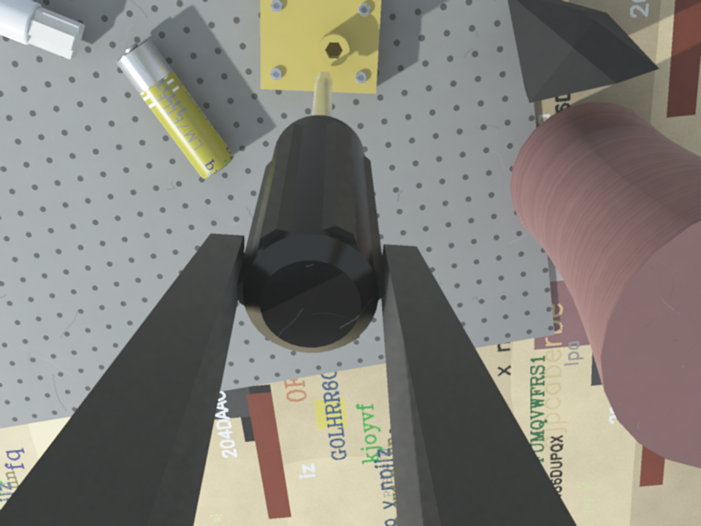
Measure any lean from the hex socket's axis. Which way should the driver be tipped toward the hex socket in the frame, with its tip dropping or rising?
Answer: dropping
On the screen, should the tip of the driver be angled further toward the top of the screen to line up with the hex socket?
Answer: No
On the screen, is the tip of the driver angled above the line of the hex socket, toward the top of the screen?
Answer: Yes
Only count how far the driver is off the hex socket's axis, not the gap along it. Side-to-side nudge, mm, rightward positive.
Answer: 3 mm
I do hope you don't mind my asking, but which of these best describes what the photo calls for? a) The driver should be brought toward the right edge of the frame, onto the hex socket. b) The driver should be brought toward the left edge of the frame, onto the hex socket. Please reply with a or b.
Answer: a
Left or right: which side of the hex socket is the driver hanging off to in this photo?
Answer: left
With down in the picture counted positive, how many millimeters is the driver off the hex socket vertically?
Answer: 9 mm
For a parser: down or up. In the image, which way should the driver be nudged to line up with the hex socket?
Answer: up
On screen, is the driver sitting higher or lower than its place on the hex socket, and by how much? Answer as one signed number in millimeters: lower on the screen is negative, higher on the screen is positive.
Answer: -9 mm
